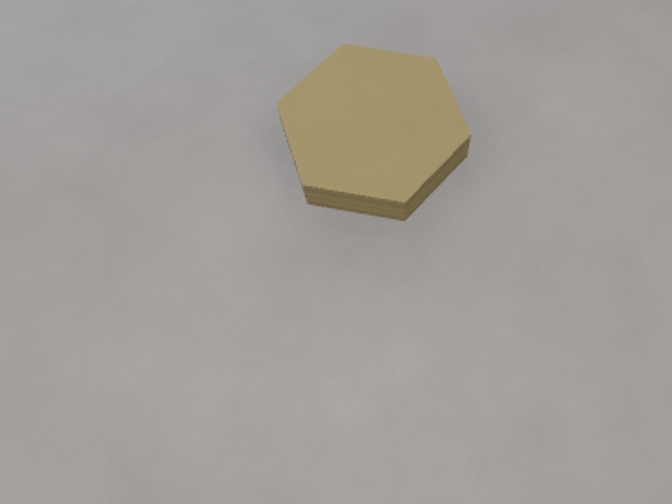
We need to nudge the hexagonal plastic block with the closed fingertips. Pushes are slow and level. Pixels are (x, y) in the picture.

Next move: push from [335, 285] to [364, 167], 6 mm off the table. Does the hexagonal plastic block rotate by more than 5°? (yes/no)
no
